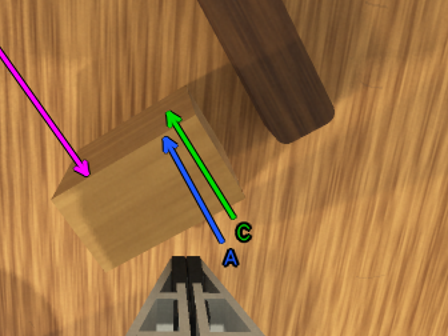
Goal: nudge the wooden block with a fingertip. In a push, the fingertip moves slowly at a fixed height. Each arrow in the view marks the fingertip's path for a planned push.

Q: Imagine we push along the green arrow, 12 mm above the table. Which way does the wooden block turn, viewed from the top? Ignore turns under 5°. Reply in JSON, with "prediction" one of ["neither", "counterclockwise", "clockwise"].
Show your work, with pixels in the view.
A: The push goes from (233, 217) to (168, 113).
In the view, it goes mostly up.
The center of mass is at (149, 170). Projected to the push's height, it's at (149, 158).
The push's line passes right of the center of mass.
Pushing up, right of the center of mass, turns it counterclockwise.
Answer: {"prediction": "counterclockwise"}
